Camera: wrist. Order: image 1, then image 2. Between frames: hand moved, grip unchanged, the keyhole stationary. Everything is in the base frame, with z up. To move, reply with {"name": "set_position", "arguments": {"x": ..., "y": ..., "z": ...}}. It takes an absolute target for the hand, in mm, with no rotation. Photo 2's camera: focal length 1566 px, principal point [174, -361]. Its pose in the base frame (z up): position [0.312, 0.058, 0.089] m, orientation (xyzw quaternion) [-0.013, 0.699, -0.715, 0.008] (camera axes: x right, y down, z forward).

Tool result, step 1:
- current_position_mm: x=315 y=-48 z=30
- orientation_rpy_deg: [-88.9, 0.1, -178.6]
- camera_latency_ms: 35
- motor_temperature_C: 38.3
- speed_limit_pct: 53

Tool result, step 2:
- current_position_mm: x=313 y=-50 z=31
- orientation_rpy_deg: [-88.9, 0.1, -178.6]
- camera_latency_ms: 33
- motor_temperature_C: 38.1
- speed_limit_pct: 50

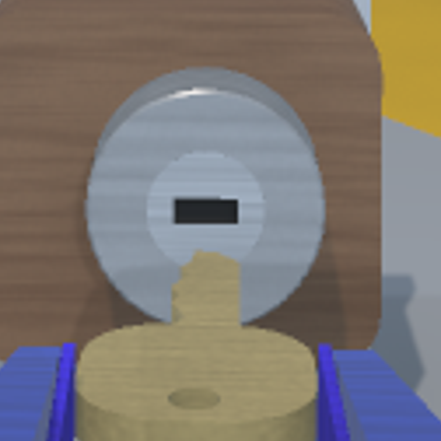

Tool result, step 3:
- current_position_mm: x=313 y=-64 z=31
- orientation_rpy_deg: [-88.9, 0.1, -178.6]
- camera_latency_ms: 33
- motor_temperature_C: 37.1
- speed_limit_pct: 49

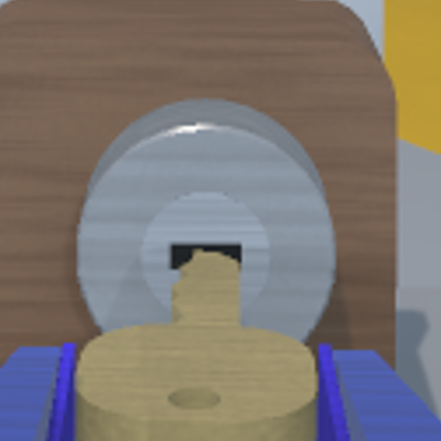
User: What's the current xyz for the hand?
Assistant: x=313 y=-64 z=31

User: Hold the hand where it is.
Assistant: {"name": "set_position", "arguments": {"x": 313, "y": -64, "z": 31}}

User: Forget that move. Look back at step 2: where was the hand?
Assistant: x=313 y=-50 z=31

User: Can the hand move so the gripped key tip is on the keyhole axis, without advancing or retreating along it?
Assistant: {"name": "set_position", "arguments": {"x": 313, "y": -64, "z": 31}}
